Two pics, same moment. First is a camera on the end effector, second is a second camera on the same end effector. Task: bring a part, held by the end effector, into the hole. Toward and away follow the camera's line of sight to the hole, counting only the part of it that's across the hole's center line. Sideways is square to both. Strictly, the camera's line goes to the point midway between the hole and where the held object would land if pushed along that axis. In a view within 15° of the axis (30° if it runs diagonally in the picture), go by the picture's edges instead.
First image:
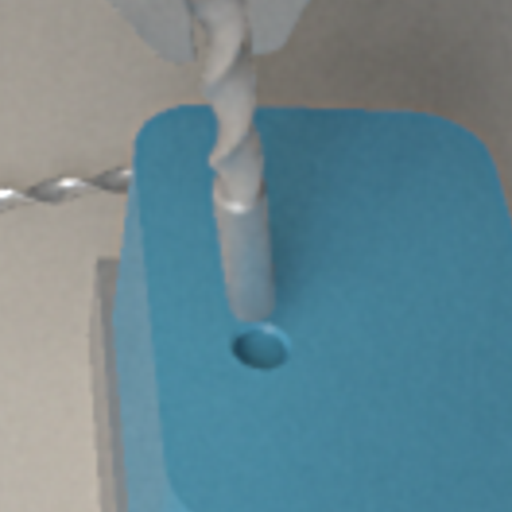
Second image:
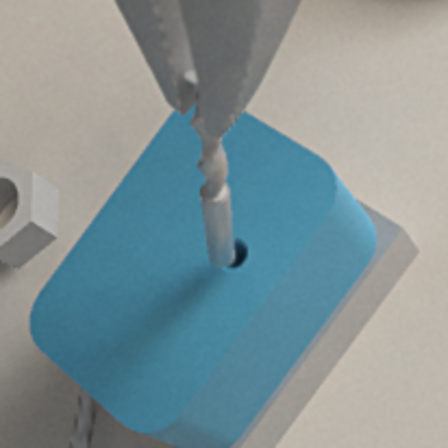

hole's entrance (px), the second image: (232, 254)
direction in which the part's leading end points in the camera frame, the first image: [0.05, 0.39, 0.92]

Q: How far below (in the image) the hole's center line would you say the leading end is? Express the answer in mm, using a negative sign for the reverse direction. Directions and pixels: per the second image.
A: 1.8
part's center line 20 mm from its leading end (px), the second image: (216, 210)

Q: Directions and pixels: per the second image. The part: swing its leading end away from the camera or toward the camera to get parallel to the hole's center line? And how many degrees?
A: toward, 12 degrees

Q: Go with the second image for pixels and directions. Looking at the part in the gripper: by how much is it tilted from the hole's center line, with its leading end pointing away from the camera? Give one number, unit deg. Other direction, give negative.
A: 12

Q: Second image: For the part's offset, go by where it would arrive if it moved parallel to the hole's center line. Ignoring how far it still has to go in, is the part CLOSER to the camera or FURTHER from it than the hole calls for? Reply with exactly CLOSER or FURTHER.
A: CLOSER
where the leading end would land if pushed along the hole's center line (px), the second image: (231, 265)
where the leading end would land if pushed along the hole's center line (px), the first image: (246, 333)
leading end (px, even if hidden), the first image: (252, 302)
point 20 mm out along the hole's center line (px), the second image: (190, 219)
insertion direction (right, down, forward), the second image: [0.41, 0.29, 0.87]
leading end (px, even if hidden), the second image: (221, 257)

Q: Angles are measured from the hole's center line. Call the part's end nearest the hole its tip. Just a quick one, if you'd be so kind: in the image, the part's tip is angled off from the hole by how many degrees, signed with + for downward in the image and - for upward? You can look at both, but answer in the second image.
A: +18°

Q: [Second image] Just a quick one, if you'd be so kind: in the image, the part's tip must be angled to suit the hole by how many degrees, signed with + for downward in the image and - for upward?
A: -18°
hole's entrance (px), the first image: (261, 345)
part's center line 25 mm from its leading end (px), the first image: (240, 196)

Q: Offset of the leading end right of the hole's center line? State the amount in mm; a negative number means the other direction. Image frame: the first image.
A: -2.0

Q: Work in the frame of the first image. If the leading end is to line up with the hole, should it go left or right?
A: right
